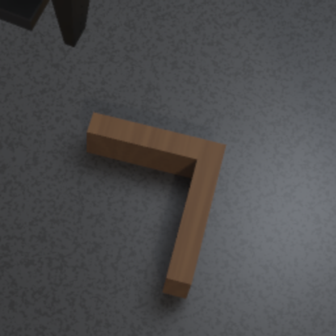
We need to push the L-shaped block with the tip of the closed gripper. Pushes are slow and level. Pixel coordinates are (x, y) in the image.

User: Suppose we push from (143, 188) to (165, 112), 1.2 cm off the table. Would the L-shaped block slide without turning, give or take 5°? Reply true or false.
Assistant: false
